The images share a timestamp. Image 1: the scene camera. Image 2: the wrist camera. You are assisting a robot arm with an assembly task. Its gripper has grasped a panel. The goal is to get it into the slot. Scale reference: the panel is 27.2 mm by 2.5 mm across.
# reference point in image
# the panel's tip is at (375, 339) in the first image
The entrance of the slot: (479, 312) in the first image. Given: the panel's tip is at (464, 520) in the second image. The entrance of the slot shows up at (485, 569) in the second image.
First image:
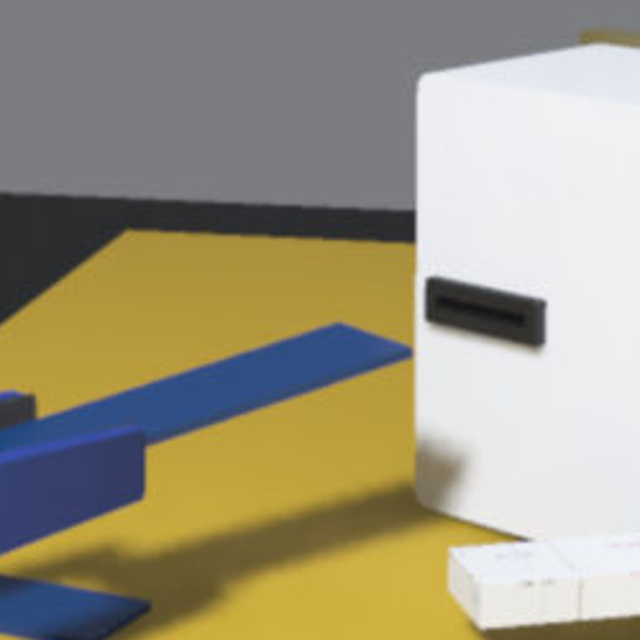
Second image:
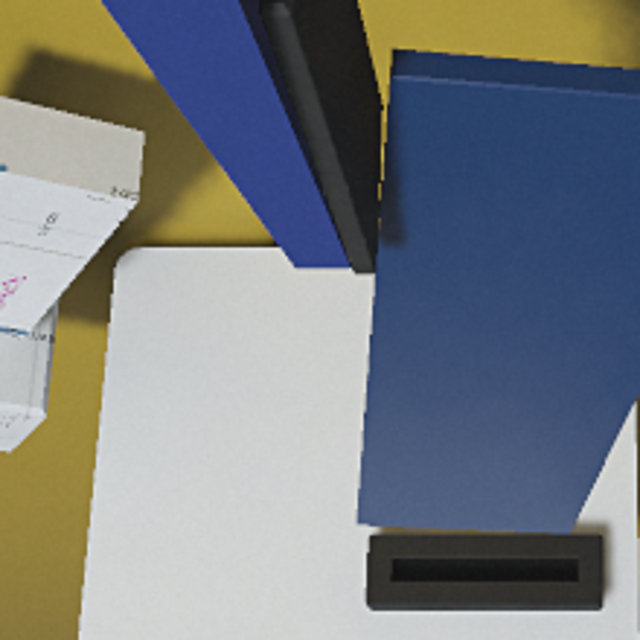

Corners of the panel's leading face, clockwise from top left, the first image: (339, 321), (413, 346), (413, 357), (340, 331)
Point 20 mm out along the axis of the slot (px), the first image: (421, 327)
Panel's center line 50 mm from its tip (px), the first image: (194, 398)
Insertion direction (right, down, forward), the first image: [0.71, -0.18, 0.68]
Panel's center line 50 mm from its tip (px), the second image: (510, 355)
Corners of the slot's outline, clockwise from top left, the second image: (392, 558), (578, 558), (578, 580), (391, 580)
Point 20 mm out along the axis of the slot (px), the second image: (477, 542)
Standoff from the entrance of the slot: 36.1 mm
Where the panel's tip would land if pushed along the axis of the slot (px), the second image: (479, 573)
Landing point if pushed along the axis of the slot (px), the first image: (481, 310)
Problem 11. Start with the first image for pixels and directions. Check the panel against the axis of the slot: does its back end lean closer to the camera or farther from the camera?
Farther
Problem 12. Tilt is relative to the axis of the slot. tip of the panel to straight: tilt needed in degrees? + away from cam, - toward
+10°
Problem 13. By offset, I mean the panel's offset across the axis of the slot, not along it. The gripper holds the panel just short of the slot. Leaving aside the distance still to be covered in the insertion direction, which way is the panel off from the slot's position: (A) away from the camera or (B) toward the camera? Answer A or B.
B
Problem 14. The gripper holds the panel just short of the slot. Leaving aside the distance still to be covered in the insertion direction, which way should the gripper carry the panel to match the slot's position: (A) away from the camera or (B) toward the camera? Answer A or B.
A
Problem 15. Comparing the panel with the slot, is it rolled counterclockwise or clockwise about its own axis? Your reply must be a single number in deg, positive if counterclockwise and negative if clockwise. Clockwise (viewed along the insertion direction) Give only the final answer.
0
